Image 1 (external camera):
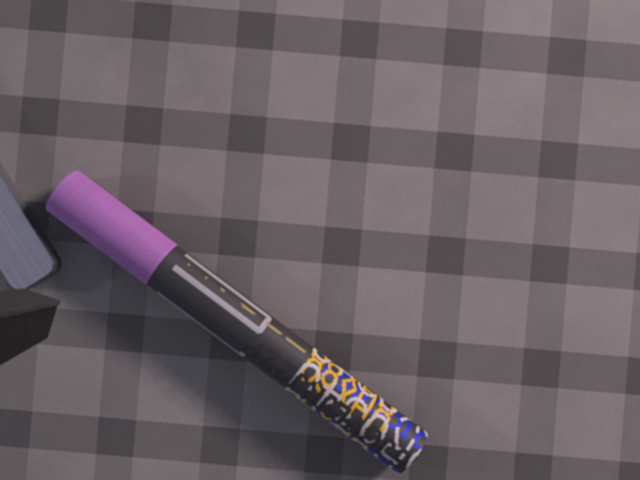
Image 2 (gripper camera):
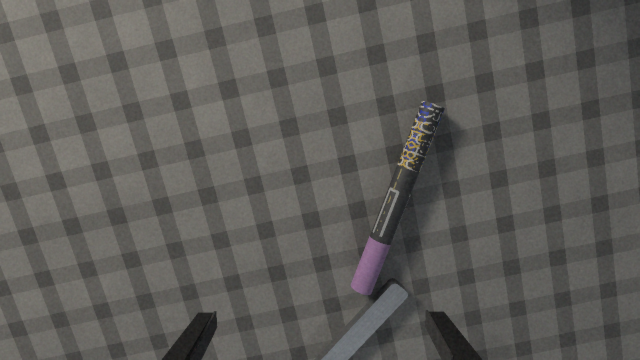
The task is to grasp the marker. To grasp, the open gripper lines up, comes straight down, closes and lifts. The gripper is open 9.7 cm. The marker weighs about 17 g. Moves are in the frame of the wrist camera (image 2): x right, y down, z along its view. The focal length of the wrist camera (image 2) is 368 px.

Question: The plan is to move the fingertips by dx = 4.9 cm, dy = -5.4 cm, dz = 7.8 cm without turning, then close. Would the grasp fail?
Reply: Yes

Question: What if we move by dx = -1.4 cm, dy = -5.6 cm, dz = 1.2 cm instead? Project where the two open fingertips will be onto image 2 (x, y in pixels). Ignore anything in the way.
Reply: (195, 198) and (389, 197)

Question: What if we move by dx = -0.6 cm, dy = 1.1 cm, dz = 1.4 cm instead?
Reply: (211, 330) and (404, 329)
